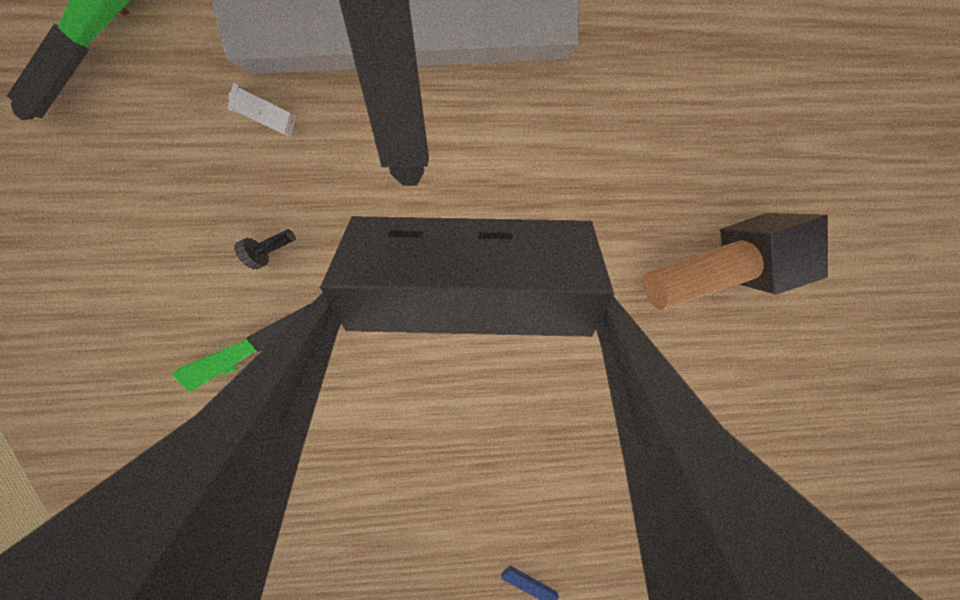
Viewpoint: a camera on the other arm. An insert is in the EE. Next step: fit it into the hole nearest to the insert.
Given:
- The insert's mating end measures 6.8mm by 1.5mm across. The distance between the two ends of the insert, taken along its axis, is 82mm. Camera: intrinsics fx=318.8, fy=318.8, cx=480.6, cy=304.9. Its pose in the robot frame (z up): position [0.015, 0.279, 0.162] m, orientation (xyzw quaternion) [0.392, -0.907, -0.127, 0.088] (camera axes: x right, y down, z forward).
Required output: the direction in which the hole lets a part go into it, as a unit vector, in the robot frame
[-0.62, 0.54, -0.56]

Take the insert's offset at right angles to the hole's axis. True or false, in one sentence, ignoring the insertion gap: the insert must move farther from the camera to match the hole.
False, it must not move farther from the camera.

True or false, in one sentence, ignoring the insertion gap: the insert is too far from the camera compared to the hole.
True, it is too far from the camera.

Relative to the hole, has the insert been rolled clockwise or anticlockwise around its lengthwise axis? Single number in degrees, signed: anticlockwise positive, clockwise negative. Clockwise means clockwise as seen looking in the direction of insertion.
+3

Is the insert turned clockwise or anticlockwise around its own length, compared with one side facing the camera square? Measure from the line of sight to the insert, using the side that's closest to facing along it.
Clockwise

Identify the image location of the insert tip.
(410, 185)

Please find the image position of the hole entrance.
(405, 234)

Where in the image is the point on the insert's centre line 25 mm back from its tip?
(381, 34)

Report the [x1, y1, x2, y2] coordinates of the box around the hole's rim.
[387, 230, 422, 237]

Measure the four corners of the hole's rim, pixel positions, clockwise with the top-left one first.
(389, 230), (422, 231), (421, 237), (387, 237)

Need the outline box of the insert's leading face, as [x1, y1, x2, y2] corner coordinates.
[402, 184, 417, 186]

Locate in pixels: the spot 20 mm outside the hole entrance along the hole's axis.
(384, 144)

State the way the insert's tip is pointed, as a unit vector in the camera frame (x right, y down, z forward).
[0.00, 0.62, 0.79]

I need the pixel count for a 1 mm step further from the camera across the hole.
2.8

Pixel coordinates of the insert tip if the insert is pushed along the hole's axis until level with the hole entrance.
(416, 221)

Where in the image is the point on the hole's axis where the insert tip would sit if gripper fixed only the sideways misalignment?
(397, 197)
